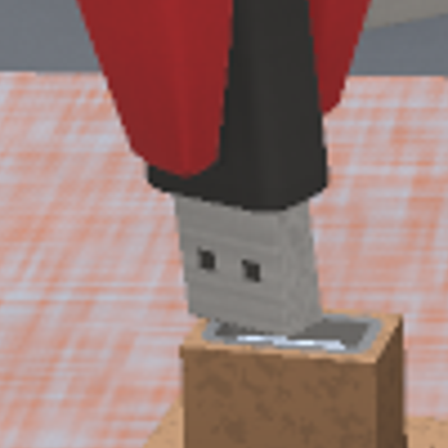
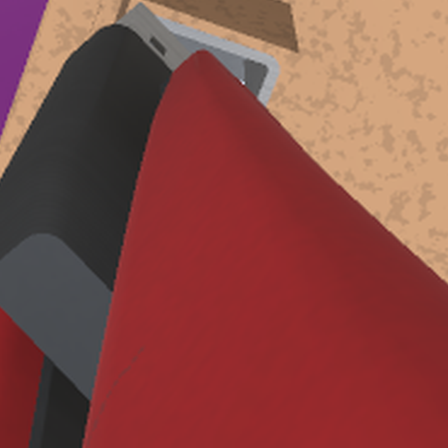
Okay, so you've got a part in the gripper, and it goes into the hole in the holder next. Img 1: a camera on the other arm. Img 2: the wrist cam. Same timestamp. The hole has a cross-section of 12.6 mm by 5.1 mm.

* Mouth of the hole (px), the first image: [292, 329]
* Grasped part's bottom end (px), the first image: [255, 318]
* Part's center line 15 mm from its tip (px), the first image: [234, 153]
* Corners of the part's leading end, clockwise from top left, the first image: [187, 316], [224, 297], [325, 321], [288, 341]
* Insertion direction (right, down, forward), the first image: [0.01, 0.96, 0.28]
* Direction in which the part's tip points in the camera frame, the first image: [0.10, 0.97, 0.24]
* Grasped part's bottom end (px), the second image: [167, 59]
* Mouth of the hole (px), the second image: [199, 67]
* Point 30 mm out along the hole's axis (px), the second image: [196, 241]
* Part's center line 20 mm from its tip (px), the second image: [138, 149]
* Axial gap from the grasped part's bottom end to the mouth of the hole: 0.7 mm
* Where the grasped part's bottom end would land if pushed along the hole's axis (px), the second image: [167, 56]
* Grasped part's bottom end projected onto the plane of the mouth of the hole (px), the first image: [256, 326]
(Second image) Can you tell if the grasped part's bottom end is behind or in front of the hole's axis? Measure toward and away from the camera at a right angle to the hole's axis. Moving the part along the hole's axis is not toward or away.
In front
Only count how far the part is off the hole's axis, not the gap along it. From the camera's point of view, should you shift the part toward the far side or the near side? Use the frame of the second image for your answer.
The far side
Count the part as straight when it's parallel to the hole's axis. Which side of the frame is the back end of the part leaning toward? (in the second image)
Left
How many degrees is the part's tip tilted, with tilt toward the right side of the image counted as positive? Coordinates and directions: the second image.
5°
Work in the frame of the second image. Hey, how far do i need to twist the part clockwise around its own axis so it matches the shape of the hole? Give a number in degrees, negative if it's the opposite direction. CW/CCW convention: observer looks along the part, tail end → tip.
-27
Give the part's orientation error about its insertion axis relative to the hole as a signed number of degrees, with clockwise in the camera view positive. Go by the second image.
27°
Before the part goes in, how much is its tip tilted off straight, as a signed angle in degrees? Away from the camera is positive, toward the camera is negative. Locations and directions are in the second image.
+3°
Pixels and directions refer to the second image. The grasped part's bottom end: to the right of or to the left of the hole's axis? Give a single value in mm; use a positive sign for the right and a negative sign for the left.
-3.1
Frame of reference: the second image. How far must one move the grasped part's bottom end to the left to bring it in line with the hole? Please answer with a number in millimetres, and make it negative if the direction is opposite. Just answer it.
-3.1
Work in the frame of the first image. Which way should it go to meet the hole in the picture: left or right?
Right
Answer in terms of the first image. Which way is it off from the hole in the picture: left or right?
Left
